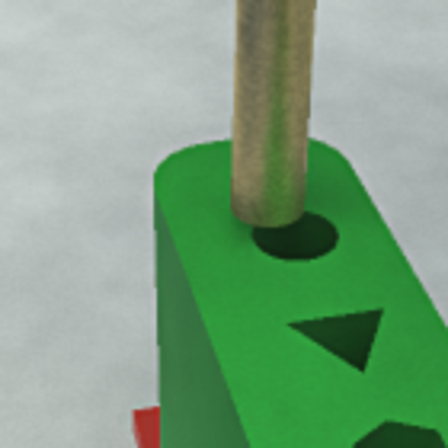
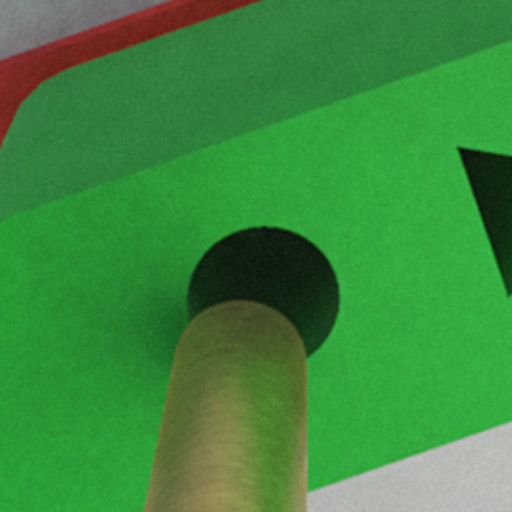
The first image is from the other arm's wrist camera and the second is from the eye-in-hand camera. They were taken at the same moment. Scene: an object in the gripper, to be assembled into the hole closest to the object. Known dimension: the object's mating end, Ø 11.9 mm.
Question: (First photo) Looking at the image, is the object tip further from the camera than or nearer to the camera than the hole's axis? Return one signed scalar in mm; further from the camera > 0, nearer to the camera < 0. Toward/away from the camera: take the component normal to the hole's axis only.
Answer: +2.4
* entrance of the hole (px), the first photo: (295, 235)

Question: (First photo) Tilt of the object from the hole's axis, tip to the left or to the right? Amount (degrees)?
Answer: left, 1 deg
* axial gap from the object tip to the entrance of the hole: 3.7 mm
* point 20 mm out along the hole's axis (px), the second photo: (269, 382)
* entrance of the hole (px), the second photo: (263, 299)

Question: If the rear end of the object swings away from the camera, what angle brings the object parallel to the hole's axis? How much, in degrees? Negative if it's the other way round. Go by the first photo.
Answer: -3

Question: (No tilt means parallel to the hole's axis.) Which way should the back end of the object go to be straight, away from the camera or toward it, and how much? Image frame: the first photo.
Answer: Toward the camera, 3 degrees.
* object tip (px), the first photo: (267, 207)
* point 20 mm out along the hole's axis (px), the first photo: (299, 128)
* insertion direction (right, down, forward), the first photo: [0.01, 0.82, 0.58]

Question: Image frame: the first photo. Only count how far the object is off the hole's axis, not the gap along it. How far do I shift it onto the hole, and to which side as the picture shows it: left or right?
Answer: 4.6 mm to the right

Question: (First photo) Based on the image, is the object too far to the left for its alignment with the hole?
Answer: Yes
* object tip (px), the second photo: (240, 363)
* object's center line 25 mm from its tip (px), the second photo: (229, 480)
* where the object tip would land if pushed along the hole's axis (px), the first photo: (266, 225)
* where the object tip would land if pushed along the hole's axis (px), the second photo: (240, 349)
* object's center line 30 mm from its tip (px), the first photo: (274, 36)
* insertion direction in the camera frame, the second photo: [-0.06, -0.20, 0.98]
